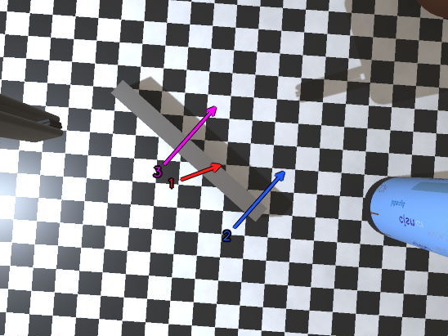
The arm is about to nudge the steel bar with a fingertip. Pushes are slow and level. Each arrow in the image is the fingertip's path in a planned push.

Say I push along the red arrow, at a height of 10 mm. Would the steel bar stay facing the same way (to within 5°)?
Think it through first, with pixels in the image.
The push goes from (181, 179) to (219, 165).
In the image, it goes mostly right.
The center of mass is at (189, 151).
The push's line passes below the center of mass.
Pushing right, below the center of mass, turns it counterclockwise.
Answer: No
